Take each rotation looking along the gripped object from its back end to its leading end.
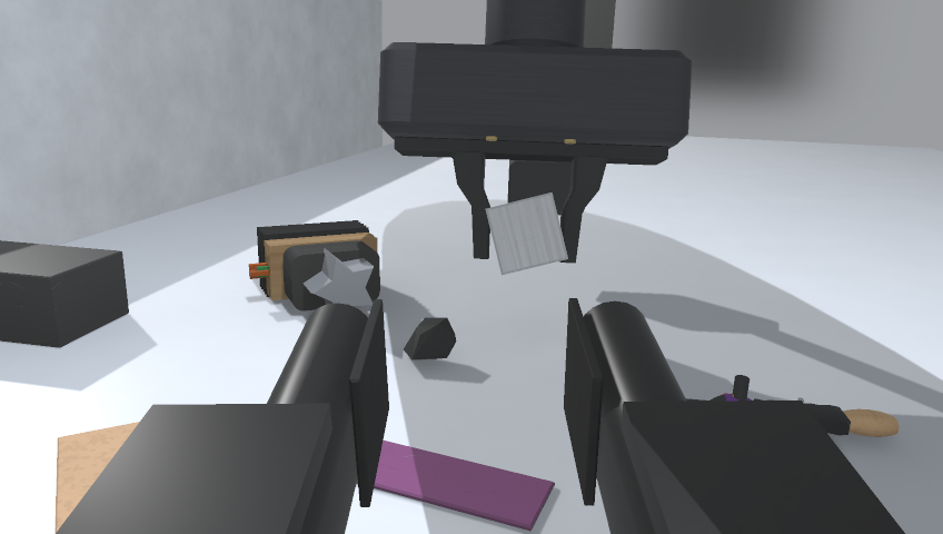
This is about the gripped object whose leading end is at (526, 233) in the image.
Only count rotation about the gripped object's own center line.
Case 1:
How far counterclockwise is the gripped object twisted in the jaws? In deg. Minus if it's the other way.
-16
